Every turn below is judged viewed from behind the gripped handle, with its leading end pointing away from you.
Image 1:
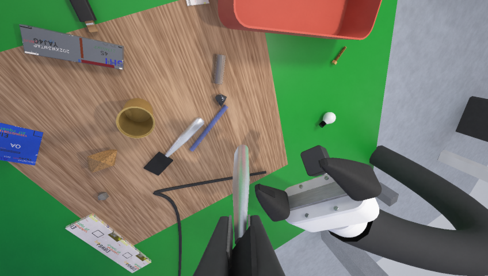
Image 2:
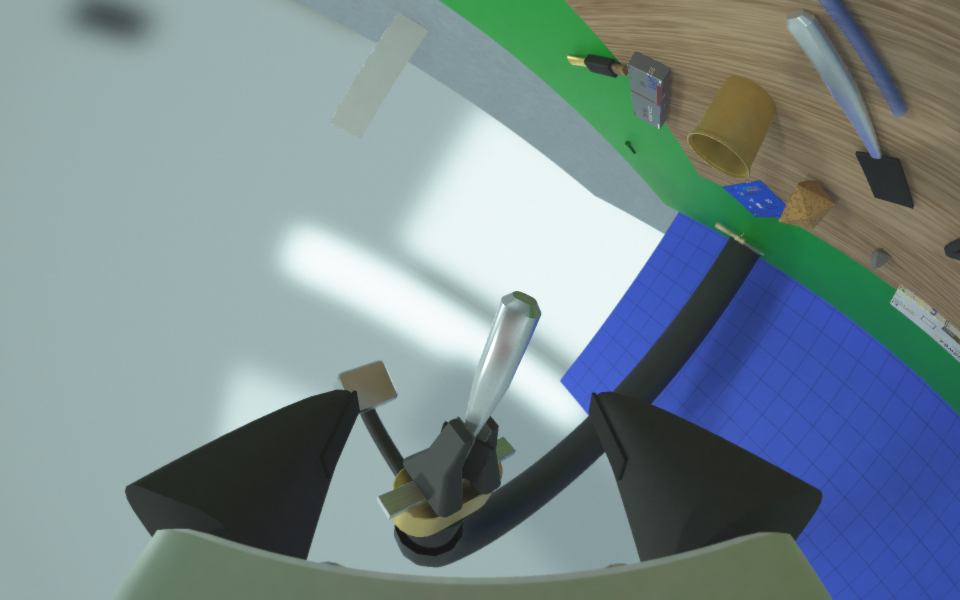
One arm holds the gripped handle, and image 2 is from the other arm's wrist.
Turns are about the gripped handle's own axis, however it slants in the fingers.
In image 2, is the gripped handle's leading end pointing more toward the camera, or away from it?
Toward

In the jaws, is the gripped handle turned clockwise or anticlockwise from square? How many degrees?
27° clockwise

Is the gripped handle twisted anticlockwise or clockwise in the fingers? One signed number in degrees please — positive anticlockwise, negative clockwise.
-27
